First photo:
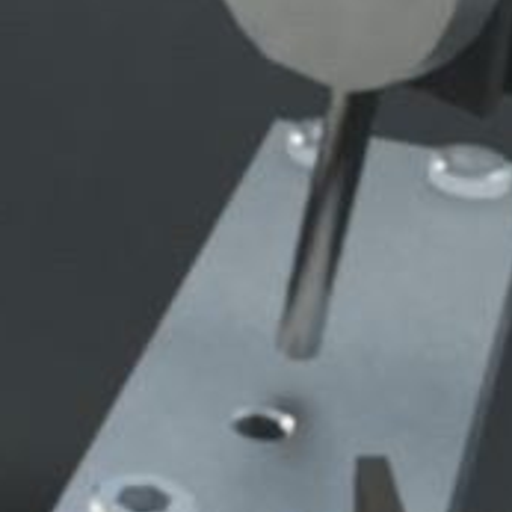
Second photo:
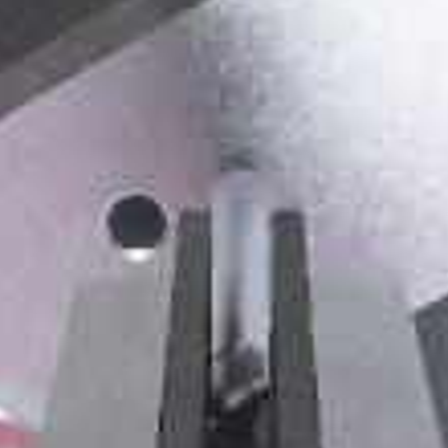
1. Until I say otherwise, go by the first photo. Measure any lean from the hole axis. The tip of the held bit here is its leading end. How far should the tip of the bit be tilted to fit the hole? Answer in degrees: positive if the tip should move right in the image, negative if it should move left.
+4°
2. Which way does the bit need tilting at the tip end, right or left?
Right
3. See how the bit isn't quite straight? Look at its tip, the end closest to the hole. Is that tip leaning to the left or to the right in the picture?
Left
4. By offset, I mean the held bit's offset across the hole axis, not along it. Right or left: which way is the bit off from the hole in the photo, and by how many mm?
Right, 1.7 mm
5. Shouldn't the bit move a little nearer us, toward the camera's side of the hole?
Yes
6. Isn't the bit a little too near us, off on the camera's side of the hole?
No
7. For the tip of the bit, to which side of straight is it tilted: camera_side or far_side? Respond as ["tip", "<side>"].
["tip", "far_side"]
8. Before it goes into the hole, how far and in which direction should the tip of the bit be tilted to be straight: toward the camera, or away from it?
3° toward the camera
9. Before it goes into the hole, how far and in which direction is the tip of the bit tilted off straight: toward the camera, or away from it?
3° away from the camera
